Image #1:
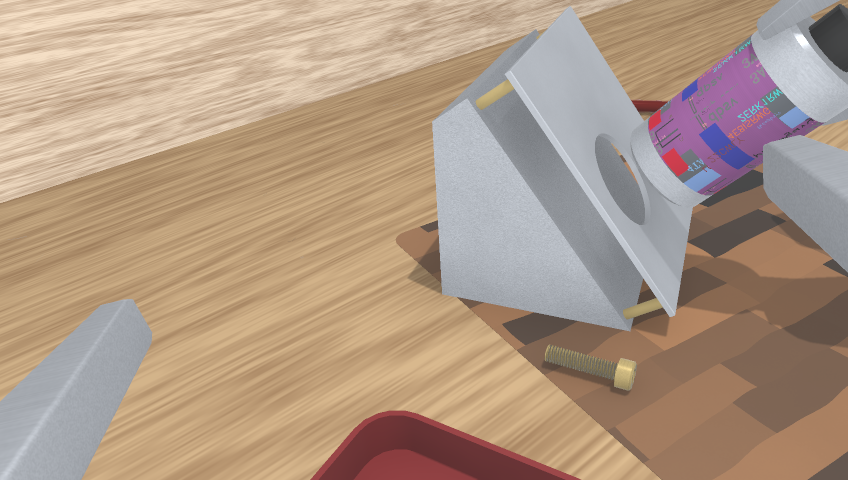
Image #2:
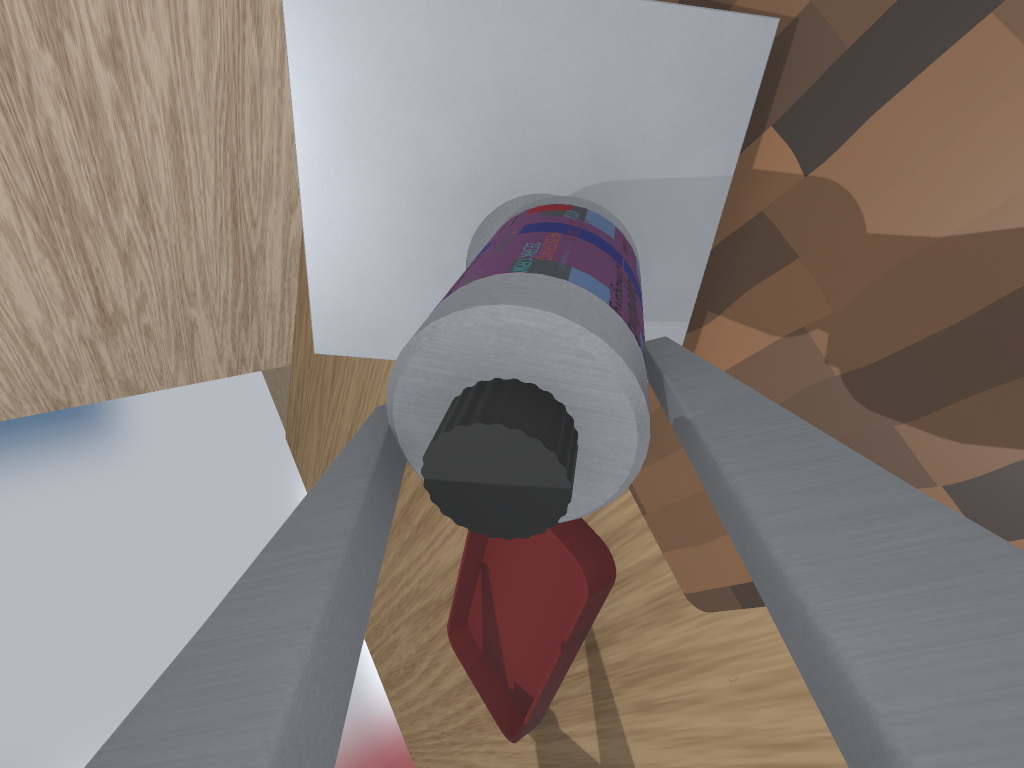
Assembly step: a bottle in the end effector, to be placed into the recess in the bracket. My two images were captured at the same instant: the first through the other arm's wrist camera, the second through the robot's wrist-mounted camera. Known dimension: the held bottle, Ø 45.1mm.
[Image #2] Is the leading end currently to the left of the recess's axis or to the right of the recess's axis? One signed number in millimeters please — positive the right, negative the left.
6.8

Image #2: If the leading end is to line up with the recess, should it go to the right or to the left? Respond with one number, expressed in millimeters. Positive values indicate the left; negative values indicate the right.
6.8

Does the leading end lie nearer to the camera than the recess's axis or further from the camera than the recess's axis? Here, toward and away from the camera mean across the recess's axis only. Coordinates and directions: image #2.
nearer

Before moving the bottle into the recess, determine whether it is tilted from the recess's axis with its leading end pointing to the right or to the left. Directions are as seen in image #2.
right

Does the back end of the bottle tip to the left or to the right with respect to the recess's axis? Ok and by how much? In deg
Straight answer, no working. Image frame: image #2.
left, 12°
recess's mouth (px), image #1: (623, 178)
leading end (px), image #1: (662, 168)
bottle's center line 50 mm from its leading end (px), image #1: (757, 100)
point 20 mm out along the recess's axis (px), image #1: (662, 159)
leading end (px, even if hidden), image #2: (562, 273)
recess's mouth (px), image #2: (538, 269)
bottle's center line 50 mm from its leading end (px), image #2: (537, 350)
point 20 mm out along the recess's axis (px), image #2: (543, 289)
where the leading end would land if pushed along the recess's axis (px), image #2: (556, 258)
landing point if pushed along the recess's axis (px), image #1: (630, 183)

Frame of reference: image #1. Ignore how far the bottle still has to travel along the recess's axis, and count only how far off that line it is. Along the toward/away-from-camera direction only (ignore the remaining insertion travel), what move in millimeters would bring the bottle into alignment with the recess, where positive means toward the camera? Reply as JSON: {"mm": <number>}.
{"mm": 6.0}

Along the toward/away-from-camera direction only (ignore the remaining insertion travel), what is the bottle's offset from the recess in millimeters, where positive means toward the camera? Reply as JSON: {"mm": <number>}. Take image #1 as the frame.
{"mm": -6.0}

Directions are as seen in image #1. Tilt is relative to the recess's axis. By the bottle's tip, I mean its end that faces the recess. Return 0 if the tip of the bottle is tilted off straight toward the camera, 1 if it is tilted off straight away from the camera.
1
